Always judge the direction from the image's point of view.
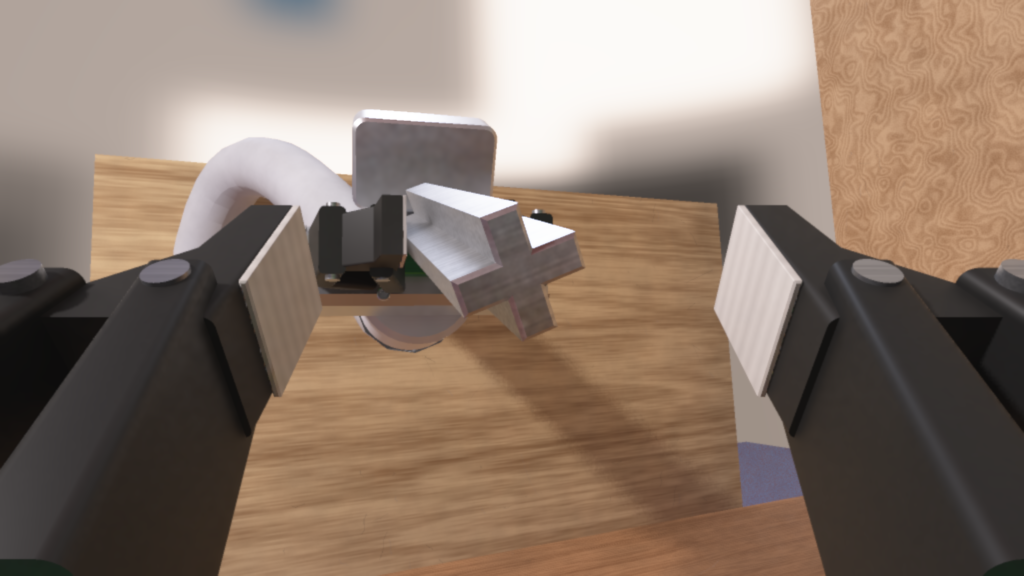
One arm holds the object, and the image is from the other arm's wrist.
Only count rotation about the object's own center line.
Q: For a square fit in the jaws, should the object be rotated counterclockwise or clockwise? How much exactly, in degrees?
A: clockwise, 22°
